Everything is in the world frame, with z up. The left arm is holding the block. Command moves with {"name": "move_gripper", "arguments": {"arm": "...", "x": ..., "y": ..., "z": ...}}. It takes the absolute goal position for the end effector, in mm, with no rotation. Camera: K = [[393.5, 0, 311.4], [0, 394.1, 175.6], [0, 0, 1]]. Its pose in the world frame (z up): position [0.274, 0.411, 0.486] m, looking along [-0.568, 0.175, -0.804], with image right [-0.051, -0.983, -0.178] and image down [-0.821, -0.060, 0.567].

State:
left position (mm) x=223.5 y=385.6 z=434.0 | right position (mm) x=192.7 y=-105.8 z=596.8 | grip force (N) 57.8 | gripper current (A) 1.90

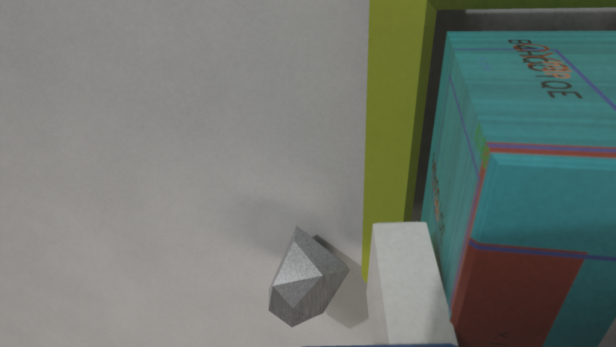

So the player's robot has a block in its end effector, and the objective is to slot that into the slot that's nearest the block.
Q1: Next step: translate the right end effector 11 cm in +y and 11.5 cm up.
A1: {"name": "move_gripper", "arguments": {"arm": "right", "x": 192.7, "y": 4.2, "z": 711.8}}
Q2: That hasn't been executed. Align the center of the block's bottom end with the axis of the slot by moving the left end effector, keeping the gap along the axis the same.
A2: {"name": "move_gripper", "arguments": {"arm": "left", "x": 224.3, "y": 385.6, "z": 434.0}}
